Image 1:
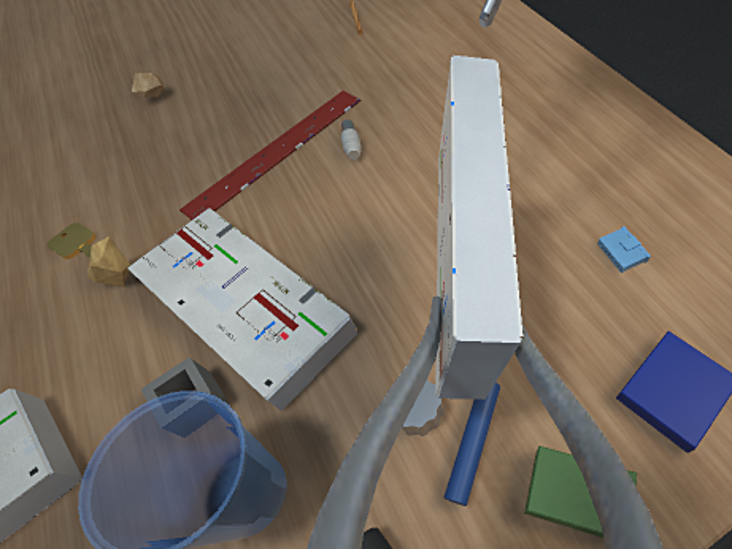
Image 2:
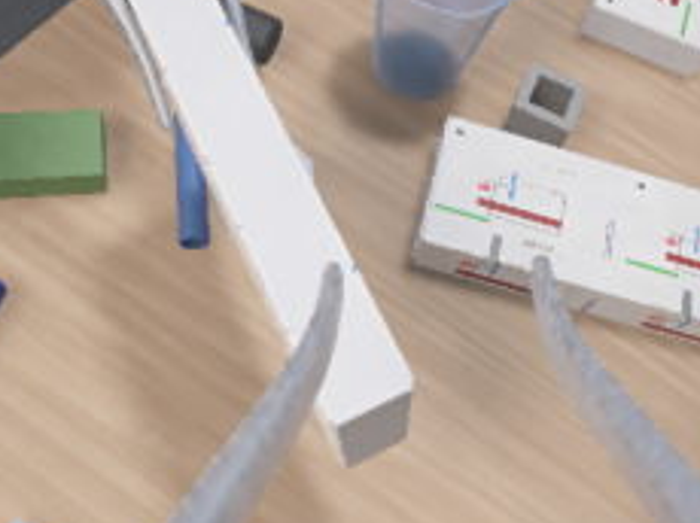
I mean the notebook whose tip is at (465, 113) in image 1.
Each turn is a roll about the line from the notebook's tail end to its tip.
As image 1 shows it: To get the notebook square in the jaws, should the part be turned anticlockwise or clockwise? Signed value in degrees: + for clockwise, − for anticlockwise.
-10
